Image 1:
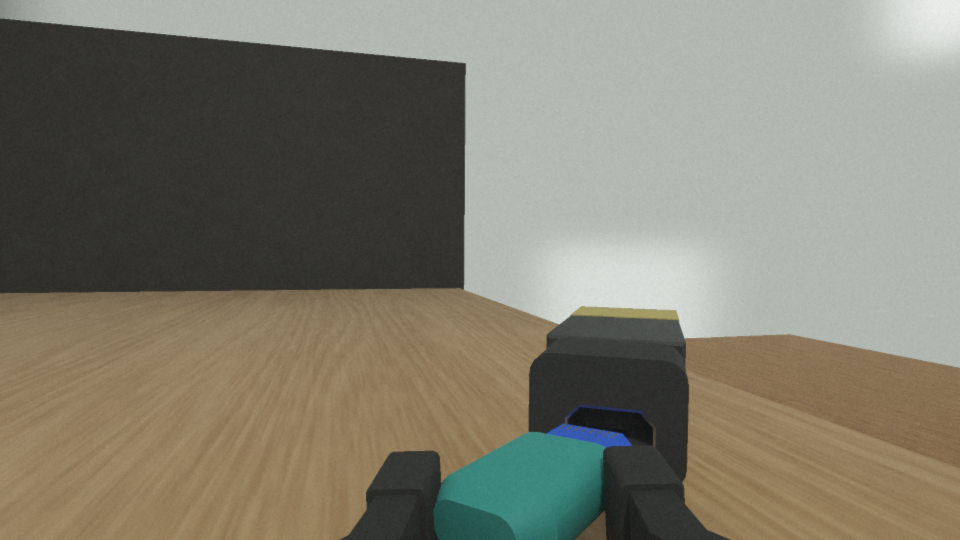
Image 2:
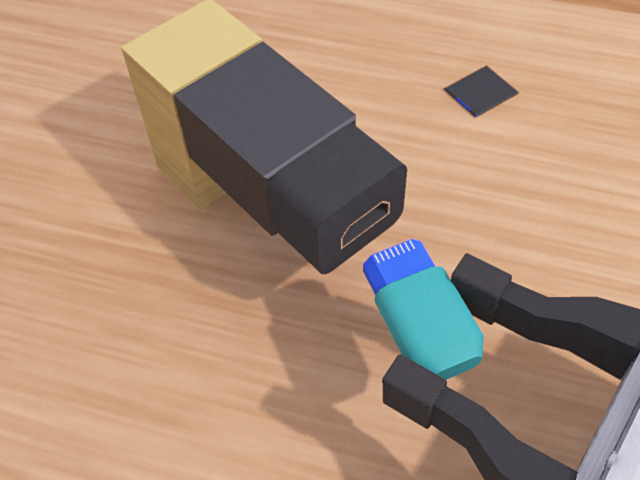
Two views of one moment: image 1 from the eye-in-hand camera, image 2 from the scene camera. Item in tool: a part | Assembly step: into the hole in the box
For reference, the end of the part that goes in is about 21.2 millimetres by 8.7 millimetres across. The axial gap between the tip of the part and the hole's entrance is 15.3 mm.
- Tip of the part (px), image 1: (593,446)
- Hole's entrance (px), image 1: (609,427)
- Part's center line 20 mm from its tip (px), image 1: (550,477)
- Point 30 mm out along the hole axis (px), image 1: (597,473)
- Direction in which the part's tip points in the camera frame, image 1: [0.60, -0.05, 0.80]
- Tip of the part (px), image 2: (391,253)
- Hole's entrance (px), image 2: (365,222)
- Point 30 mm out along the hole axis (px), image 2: (428,277)
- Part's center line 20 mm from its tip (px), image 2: (418,301)
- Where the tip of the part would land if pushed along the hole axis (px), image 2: (360,226)
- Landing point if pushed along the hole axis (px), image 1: (599,425)
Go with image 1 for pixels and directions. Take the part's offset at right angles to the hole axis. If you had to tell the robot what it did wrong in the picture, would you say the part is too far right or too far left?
I'd say it's too far left.
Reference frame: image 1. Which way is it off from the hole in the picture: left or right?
Left
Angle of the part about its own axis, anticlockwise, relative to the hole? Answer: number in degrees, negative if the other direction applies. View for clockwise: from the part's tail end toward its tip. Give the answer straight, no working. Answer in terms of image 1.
3
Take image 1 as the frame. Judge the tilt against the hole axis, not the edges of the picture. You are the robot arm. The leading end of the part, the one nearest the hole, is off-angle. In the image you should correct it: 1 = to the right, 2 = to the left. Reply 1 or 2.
2
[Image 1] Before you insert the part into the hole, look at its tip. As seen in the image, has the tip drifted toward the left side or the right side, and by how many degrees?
The right side, 18 degrees
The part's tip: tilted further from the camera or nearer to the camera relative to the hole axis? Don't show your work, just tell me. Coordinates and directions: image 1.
Nearer
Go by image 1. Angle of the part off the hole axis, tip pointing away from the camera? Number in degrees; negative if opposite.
-6
